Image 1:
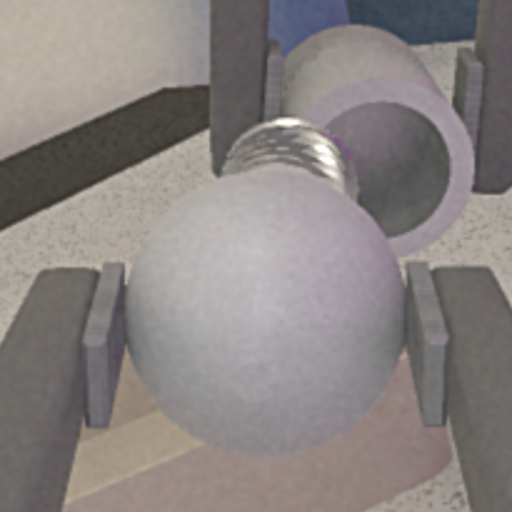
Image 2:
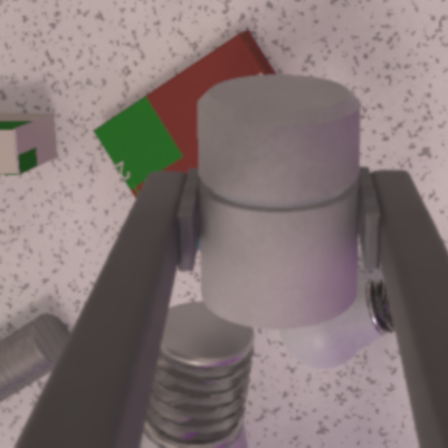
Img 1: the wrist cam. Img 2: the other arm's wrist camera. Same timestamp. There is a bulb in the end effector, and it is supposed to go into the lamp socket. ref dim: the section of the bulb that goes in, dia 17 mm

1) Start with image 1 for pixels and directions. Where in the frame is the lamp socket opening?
[379, 171]
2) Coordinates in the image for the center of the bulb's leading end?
[289, 180]
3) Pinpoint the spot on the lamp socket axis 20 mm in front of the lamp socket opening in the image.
[402, 226]
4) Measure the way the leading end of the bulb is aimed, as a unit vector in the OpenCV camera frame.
[0.07, -0.31, 0.95]
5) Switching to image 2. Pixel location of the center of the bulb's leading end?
[204, 328]
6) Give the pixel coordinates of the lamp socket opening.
[279, 289]
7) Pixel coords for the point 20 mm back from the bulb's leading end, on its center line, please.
[190, 434]
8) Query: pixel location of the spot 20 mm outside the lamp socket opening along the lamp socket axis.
[279, 403]
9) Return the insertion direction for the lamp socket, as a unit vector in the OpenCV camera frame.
[0.01, -0.98, -0.22]
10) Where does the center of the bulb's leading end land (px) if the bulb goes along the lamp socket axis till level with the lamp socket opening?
[203, 291]
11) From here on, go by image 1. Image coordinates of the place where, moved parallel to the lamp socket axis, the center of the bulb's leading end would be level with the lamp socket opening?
[286, 164]
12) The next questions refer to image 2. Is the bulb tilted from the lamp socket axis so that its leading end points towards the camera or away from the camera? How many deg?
towards, 4°
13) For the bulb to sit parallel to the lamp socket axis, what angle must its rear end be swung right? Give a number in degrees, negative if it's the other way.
8
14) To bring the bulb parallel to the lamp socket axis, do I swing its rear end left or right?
right
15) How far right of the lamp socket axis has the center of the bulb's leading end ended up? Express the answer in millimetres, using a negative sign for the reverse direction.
-11.9
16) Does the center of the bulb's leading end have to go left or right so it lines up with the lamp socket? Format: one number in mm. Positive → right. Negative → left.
11.9
